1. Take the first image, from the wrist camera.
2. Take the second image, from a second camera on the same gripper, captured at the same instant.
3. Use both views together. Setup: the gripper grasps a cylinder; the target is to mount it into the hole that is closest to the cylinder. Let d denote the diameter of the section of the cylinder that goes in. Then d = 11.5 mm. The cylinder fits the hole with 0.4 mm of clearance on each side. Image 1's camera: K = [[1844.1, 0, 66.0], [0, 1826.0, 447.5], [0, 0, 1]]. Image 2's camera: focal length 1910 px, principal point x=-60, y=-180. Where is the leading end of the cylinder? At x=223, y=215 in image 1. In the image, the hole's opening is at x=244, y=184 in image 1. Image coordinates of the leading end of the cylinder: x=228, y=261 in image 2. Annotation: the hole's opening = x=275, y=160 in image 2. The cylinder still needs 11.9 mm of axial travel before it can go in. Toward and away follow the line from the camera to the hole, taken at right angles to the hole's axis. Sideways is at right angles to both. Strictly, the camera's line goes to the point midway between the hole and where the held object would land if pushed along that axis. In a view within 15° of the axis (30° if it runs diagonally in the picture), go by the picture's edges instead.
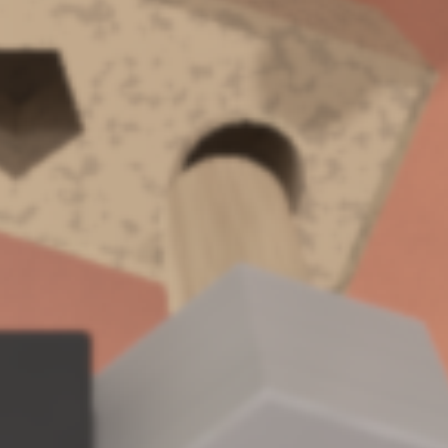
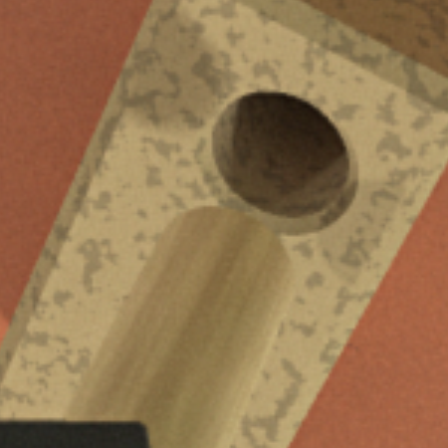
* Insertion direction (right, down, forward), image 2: [0.43, -0.32, 0.84]
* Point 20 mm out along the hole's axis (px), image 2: x=203, y=282
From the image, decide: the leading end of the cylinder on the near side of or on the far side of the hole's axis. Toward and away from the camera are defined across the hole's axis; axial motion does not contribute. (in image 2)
Far side
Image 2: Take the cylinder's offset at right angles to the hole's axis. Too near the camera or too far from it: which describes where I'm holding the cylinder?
Too far from it.
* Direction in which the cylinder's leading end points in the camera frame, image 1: [0.01, -0.44, 0.90]
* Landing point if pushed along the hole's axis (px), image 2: x=269, y=190
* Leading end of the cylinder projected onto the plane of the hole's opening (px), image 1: x=212, y=180
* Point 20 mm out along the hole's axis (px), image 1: x=266, y=245
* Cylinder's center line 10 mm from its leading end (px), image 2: x=194, y=331
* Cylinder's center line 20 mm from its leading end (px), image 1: x=239, y=294
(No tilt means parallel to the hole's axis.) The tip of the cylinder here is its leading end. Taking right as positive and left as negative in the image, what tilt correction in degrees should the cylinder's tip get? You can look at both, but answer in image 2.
3°
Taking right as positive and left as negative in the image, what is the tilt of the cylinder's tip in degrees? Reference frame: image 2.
-3°
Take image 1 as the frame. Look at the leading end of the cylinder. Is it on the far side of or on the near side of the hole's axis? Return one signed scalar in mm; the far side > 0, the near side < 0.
-1
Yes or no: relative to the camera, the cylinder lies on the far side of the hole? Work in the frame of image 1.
No
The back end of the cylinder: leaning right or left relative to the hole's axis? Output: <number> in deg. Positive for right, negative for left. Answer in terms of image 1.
-2
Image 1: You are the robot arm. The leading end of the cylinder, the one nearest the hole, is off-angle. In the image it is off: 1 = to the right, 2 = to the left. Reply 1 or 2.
1
